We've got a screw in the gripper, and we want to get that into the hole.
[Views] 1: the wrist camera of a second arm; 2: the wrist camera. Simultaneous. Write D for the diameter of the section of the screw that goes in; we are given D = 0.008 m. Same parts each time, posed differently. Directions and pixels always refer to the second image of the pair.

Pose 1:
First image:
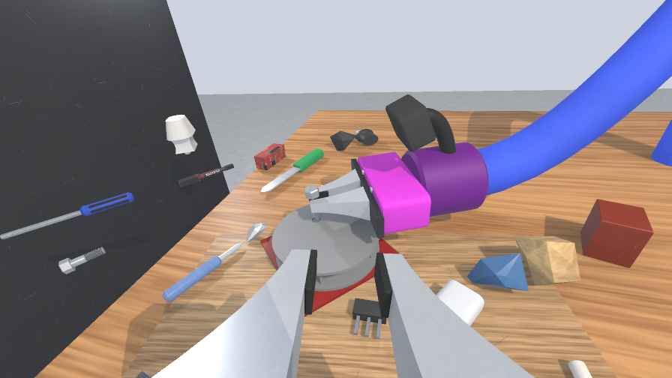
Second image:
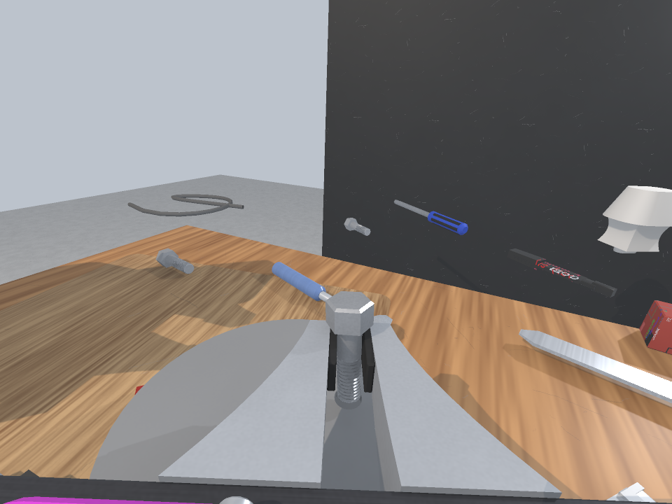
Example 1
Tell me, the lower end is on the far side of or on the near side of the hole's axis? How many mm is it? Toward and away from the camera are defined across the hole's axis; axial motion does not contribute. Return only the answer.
2.0 mm to the near side
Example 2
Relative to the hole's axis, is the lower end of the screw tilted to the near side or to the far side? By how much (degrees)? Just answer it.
4 degrees to the near side
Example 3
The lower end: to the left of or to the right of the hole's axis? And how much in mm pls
0.2 mm right
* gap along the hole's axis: 3.6 mm

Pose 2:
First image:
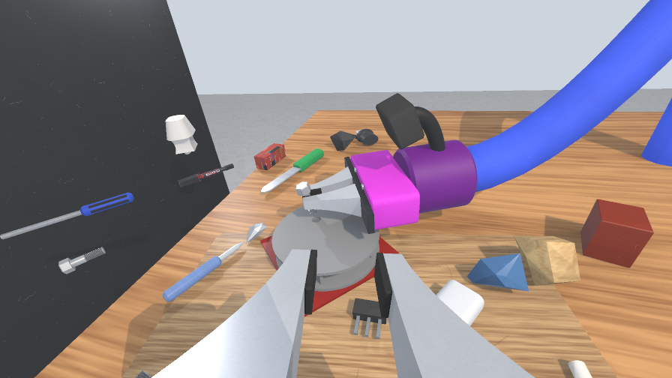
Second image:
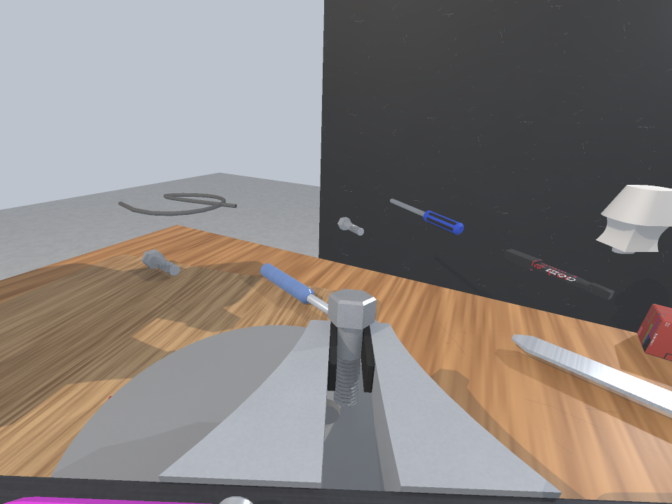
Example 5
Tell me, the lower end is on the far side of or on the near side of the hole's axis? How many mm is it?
1.4 mm to the far side
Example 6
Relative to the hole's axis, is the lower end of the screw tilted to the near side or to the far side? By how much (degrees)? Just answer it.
13 degrees to the near side
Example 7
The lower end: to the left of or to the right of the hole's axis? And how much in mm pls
6.1 mm right
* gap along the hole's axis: 4.2 mm

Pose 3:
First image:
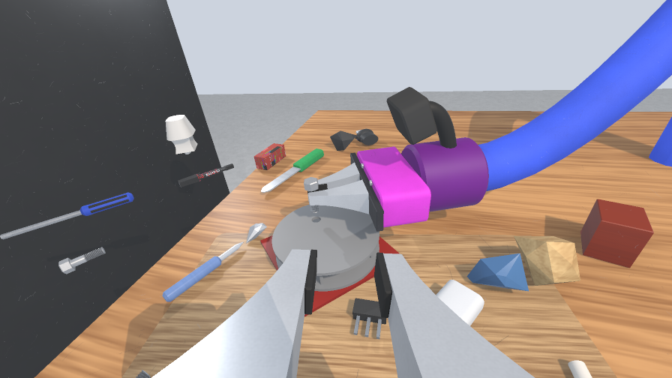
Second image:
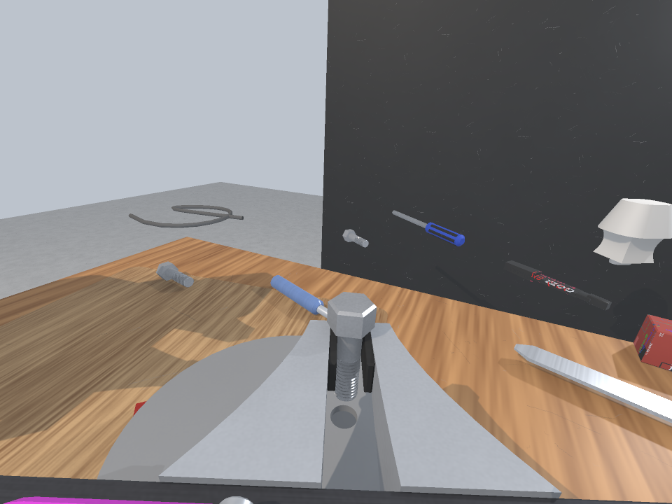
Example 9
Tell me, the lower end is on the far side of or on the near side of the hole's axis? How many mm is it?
0.0 mm
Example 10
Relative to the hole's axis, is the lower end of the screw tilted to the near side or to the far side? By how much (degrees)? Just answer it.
0 degrees
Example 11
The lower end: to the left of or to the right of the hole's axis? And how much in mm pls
0.0 mm
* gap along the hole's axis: 11.1 mm

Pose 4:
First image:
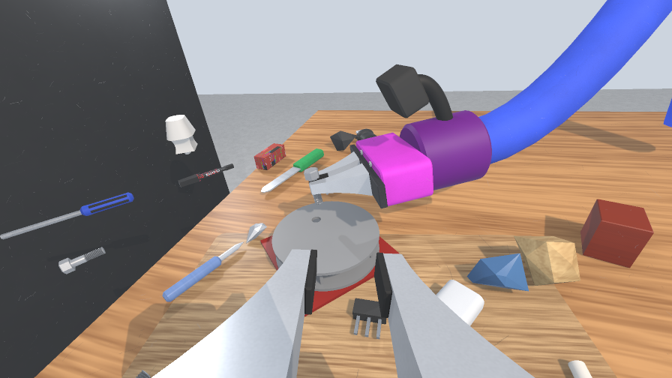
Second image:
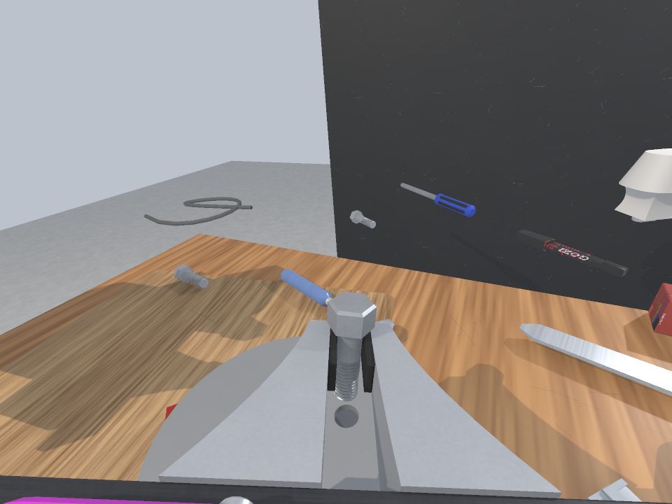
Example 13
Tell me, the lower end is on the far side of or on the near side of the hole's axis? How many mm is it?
5.0 mm to the near side
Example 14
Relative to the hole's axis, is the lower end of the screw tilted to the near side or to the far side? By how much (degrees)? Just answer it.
6 degrees to the near side
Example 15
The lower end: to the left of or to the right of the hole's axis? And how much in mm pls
0.4 mm right
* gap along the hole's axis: 19.8 mm

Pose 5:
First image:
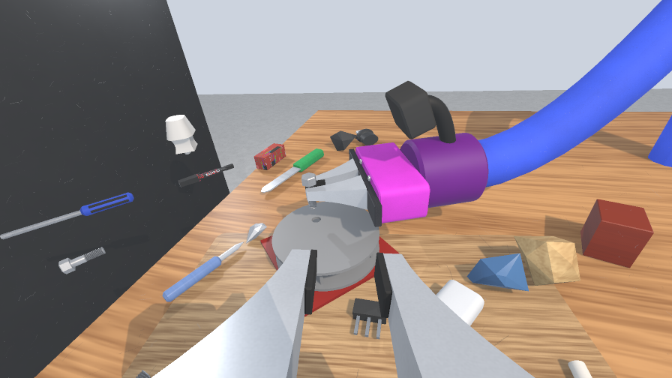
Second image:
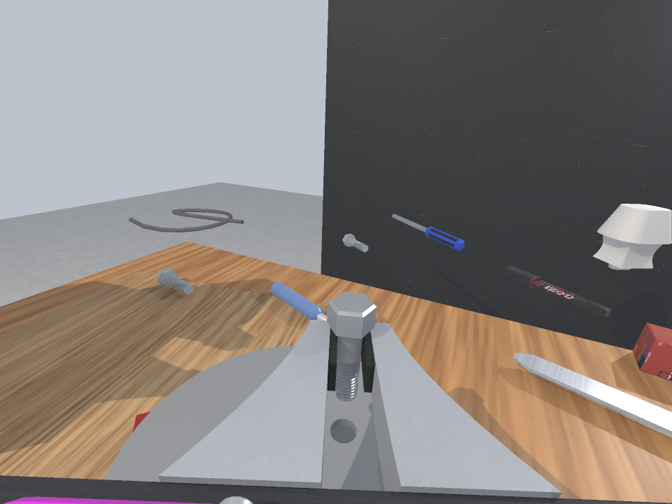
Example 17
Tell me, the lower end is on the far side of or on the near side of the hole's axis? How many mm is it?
1.5 mm to the far side
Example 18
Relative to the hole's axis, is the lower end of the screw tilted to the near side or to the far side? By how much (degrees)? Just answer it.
0 degrees
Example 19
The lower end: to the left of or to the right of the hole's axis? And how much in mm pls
0.2 mm left
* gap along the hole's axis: 16.1 mm
